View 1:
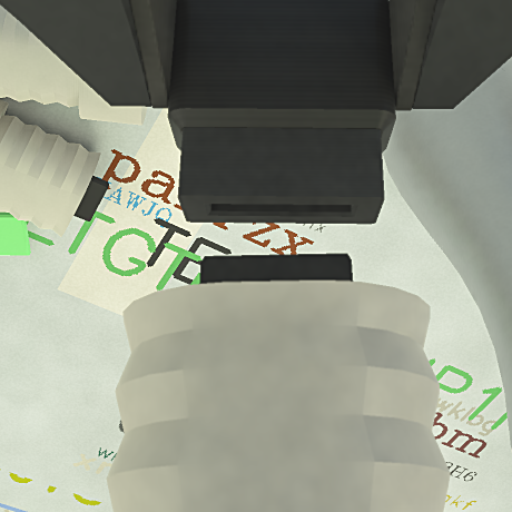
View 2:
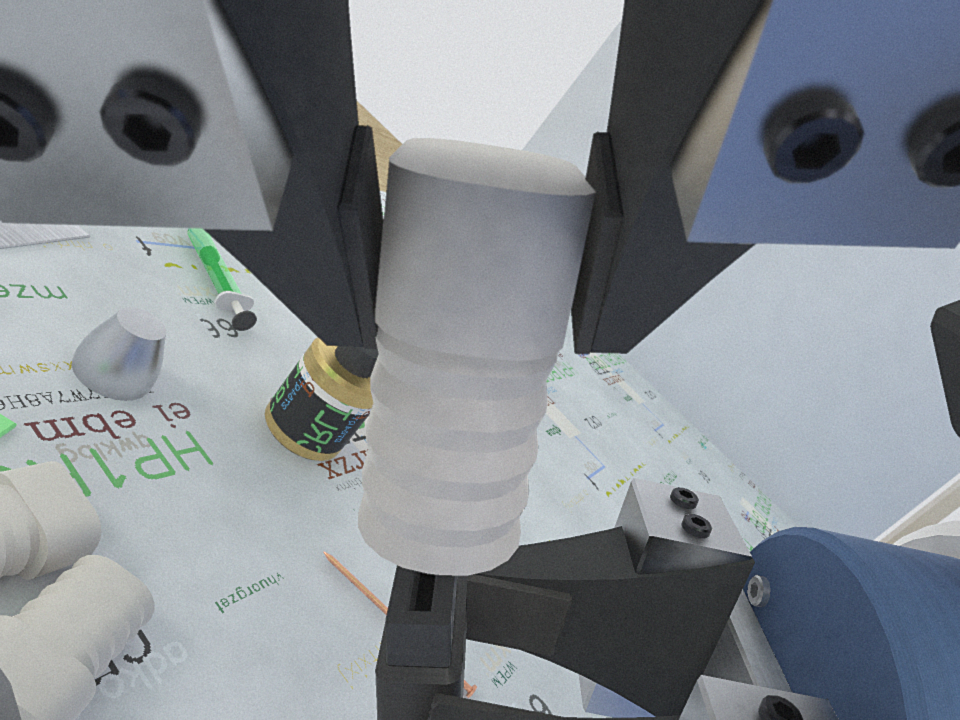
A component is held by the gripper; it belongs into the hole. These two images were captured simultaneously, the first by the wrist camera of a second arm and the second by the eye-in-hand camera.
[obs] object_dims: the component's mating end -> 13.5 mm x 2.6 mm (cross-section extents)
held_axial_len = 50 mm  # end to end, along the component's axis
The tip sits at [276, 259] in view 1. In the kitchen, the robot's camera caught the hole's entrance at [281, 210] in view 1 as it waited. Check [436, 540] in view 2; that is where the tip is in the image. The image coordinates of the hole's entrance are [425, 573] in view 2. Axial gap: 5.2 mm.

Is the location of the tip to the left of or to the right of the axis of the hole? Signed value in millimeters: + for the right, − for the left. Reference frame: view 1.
-0.4
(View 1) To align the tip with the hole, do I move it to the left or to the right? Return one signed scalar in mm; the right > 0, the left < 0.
0.4
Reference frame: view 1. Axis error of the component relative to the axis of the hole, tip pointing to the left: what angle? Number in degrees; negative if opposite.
1
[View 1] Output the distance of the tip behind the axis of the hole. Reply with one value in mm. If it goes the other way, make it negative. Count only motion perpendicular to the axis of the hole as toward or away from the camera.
-1.5
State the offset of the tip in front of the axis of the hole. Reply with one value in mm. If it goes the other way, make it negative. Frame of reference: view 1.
1.5
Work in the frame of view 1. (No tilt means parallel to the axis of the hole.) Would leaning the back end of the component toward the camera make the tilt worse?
Yes
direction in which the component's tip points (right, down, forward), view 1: [-0.01, -0.84, 0.54]
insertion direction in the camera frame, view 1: [0.01, -0.90, 0.43]
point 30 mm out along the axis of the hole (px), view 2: [424, 372]
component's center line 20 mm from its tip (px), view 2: [455, 410]
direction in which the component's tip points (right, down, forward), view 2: [-0.14, 0.91, 0.40]
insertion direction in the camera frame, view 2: [-0.03, 0.93, 0.38]
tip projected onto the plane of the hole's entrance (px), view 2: [436, 572]
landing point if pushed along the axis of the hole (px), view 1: [276, 205]
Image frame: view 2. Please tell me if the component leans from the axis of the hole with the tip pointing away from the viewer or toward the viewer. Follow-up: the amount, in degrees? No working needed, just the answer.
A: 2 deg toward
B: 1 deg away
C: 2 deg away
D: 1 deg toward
C
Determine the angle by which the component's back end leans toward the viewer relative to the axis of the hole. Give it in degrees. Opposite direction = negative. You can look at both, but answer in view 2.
2
